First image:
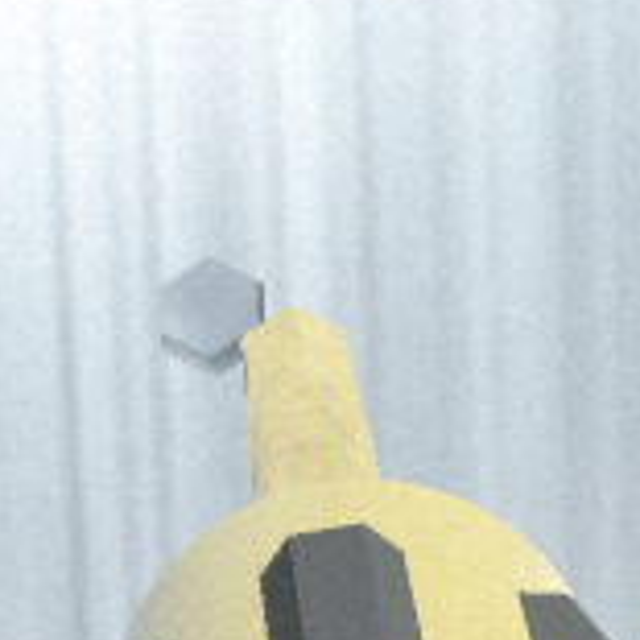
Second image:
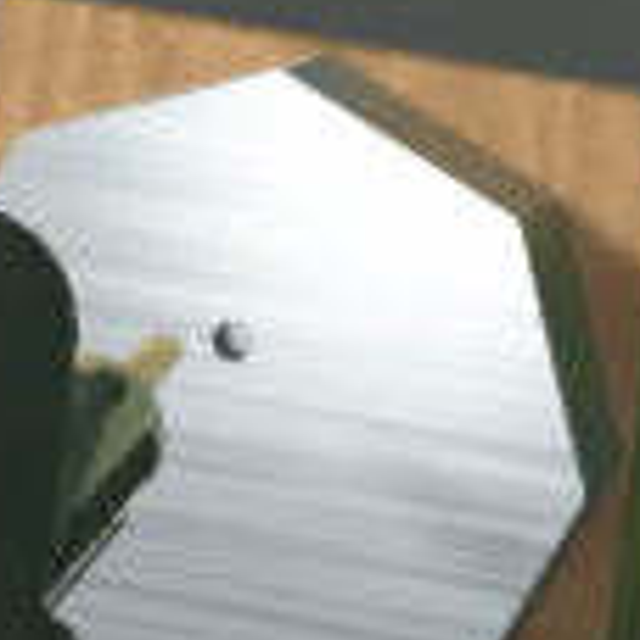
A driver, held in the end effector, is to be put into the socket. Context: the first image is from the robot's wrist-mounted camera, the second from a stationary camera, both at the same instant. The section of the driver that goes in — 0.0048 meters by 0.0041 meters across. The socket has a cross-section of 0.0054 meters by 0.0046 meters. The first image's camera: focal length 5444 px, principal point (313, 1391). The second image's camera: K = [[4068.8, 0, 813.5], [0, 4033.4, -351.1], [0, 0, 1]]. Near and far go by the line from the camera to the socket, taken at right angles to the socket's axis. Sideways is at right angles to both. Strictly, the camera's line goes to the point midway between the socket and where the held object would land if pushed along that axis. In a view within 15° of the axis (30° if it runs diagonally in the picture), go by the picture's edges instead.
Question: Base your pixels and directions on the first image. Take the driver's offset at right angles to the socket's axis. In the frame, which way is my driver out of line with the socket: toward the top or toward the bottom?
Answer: top
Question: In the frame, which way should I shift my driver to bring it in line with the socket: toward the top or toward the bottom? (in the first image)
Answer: bottom
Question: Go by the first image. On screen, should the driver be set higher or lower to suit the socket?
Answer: lower
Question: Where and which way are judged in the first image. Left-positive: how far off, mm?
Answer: -2.4 mm
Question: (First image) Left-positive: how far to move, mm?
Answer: 2.4 mm
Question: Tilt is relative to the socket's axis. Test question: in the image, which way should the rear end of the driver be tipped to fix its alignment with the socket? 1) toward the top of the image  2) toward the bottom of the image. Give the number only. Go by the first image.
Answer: 1
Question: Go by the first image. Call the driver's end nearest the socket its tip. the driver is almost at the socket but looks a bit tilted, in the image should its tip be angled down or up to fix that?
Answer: its tip should be angled down.
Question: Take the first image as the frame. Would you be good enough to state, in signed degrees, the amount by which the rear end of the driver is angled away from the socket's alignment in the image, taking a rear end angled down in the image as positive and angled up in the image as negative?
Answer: +8.2°
